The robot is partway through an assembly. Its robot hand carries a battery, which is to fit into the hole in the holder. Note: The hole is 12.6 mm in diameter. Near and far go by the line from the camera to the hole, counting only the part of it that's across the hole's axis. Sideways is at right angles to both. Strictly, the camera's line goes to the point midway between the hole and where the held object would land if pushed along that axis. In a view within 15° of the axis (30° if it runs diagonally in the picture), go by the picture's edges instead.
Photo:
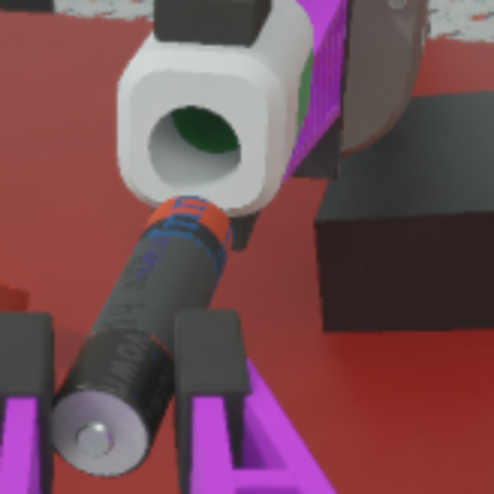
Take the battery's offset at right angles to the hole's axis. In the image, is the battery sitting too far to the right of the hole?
Yes
